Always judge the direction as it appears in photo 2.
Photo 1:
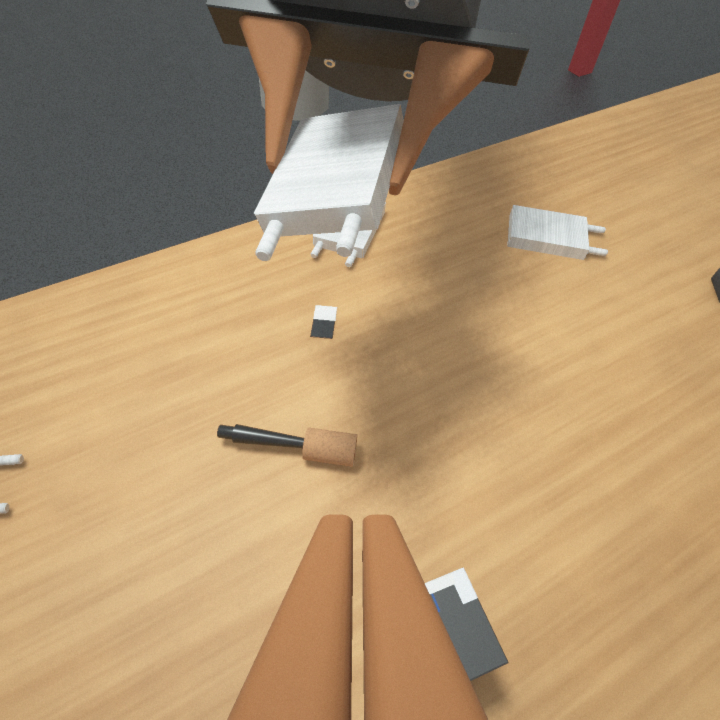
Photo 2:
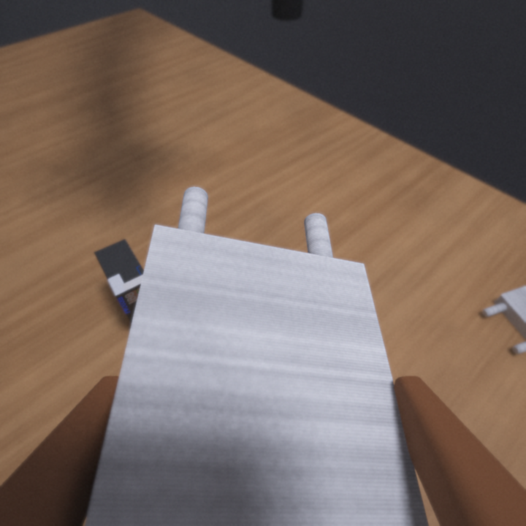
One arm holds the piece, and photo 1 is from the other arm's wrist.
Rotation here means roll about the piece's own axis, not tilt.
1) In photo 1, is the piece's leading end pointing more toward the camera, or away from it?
toward

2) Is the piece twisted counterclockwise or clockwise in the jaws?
clockwise

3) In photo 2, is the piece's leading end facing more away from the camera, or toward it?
away
